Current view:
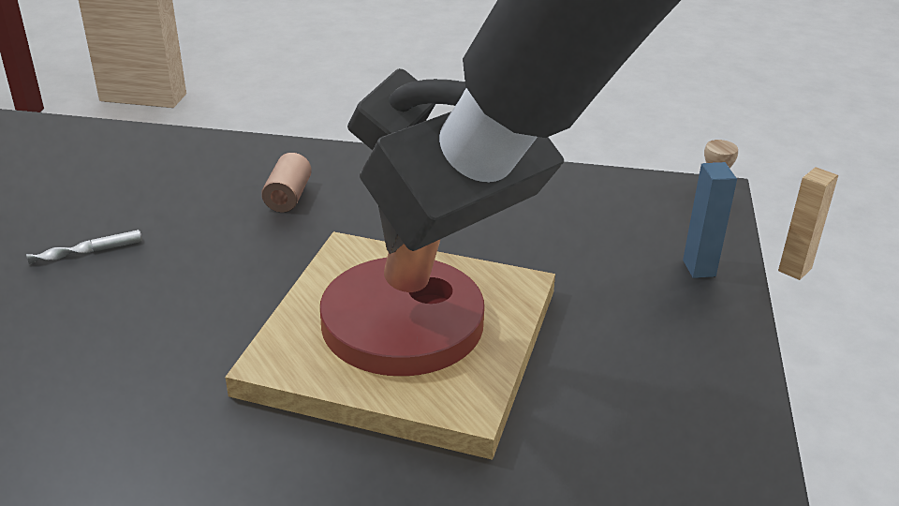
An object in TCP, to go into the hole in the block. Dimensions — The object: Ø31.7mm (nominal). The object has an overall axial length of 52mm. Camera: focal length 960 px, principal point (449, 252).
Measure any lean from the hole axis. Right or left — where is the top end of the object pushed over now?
It is pushed over to the right.
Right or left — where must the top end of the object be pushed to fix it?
It must be pushed to the left.
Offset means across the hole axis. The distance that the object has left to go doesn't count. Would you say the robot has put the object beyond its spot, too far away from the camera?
No
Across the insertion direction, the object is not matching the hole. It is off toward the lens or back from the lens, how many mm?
Toward the lens, 16.7 mm.
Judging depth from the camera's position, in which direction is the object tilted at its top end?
Toward the camera's position
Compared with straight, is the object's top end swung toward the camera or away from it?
The top end is swung toward the camera.
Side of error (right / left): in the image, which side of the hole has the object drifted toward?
Left
